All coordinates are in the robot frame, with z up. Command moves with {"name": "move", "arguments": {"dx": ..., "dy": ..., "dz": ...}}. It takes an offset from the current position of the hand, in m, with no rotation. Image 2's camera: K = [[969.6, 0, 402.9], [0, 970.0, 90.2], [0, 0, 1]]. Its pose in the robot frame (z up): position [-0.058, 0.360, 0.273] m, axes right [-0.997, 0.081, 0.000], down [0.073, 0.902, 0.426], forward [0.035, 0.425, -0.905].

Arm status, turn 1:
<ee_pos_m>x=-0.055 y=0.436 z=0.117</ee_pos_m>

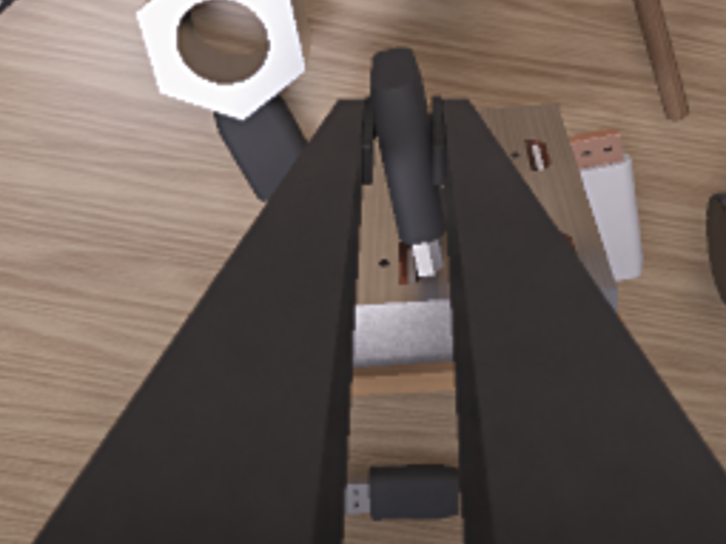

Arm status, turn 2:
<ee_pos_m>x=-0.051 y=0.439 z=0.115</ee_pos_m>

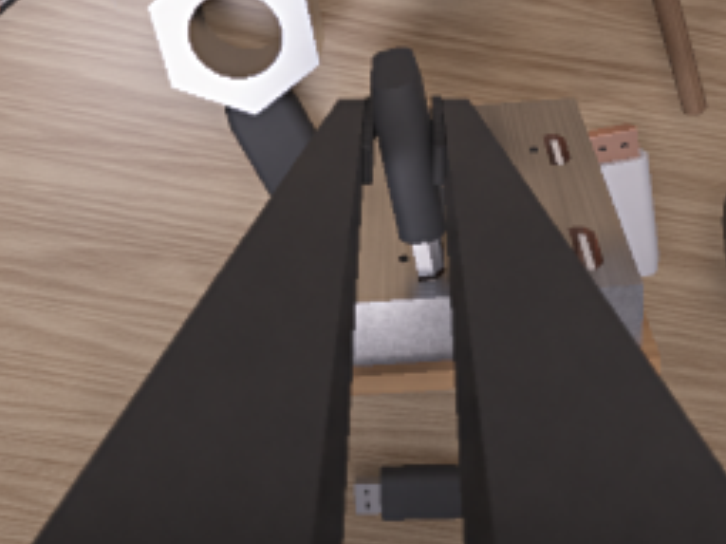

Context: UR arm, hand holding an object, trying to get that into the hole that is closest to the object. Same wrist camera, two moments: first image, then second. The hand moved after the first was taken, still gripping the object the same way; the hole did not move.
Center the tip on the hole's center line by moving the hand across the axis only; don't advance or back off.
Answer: {"name": "move", "arguments": {"dx": 0.000, "dy": 0.000, "dz": -0.001}}
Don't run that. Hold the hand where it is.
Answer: {"name": "move", "arguments": {"dx": 0.000, "dy": 0.000, "dz": 0.000}}
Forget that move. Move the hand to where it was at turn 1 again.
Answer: {"name": "move", "arguments": {"dx": -0.004, "dy": -0.003, "dz": 0.002}}
